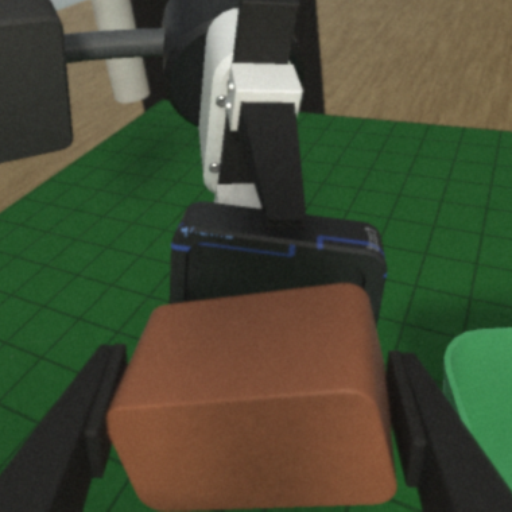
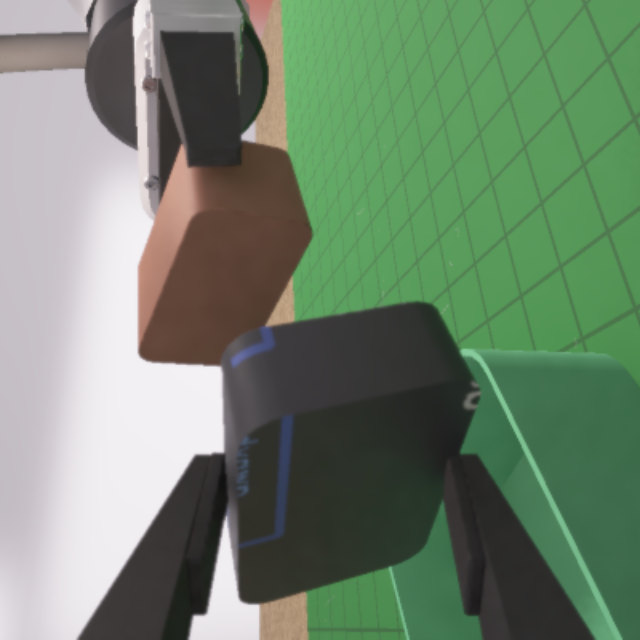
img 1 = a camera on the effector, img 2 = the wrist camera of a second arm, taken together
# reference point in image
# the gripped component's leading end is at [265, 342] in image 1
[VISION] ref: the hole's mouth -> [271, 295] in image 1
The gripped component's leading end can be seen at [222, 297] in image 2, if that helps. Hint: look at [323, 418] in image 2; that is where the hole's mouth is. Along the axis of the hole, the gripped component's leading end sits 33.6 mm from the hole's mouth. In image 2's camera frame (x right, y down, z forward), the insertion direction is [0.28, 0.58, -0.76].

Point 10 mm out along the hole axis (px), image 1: [268, 319]
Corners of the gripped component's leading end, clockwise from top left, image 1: [145, 306], [364, 279], [388, 379], [180, 396]
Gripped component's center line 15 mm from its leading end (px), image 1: [256, 401]
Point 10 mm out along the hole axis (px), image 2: [309, 373]
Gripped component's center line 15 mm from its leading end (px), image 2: [215, 248]
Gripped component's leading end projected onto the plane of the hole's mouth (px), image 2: [250, 436]
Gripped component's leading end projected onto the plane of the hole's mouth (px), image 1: [277, 255]
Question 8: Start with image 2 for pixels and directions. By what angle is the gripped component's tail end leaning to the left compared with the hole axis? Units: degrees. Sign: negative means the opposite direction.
-3
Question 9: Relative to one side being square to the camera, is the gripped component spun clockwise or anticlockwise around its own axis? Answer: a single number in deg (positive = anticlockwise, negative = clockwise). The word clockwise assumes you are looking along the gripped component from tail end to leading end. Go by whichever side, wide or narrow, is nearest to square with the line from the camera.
23
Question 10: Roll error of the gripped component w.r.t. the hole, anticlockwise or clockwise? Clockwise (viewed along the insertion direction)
Anticlockwise
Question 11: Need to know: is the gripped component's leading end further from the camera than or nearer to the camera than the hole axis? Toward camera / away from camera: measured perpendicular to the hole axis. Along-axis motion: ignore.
Nearer
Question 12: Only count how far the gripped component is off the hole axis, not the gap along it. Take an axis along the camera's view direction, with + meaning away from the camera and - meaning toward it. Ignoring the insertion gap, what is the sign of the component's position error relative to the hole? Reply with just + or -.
-
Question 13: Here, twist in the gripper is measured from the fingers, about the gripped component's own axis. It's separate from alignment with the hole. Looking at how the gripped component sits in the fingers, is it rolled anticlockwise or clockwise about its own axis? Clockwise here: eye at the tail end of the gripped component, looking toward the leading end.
Anticlockwise
